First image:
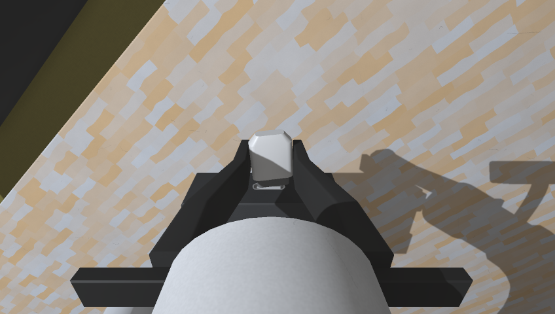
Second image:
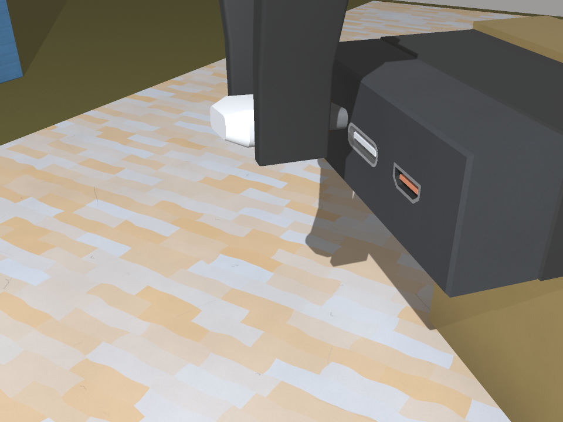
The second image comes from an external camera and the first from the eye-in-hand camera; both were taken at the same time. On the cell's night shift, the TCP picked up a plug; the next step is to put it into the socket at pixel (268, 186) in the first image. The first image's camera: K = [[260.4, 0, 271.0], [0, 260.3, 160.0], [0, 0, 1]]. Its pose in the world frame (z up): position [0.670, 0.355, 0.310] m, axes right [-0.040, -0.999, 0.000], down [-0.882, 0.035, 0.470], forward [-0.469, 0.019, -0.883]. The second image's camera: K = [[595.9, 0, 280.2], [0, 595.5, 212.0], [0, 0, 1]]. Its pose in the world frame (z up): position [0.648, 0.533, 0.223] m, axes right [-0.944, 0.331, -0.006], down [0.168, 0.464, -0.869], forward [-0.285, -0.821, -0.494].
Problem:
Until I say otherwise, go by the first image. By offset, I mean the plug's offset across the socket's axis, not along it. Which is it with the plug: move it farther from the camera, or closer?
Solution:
Move it farther from the camera, 11.4 mm.
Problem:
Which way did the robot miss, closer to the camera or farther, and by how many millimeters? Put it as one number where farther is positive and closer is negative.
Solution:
-11.4 mm
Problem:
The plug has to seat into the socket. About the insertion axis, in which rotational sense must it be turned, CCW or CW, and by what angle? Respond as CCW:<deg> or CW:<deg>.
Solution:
CW:6
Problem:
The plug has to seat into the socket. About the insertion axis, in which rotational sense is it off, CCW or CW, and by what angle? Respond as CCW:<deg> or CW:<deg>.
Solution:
CCW:6
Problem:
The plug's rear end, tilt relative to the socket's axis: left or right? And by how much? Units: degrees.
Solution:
Left, 4 degrees
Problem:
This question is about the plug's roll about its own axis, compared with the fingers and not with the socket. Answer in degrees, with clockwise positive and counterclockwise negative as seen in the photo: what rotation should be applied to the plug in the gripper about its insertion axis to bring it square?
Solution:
+6°
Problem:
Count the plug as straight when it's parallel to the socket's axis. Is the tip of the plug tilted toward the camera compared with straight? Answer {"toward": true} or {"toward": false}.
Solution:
{"toward": false}
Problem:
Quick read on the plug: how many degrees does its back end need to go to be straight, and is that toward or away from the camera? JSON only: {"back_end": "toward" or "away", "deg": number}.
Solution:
{"back_end": "away", "deg": 3}
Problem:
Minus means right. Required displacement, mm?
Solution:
3.5 mm
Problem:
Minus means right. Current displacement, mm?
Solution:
-3.5 mm
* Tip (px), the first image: [273, 183]
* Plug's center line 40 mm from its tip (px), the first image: [269, 132]
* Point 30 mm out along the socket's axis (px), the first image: [268, 151]
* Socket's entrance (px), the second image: [362, 144]
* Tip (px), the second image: [333, 112]
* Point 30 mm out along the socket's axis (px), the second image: [279, 155]
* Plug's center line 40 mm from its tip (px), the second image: [218, 122]
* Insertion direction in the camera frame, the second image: [0.96, -0.15, 0.25]
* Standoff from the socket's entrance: 9.8 mm
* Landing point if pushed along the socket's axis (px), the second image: [359, 109]
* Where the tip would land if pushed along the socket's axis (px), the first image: [273, 195]
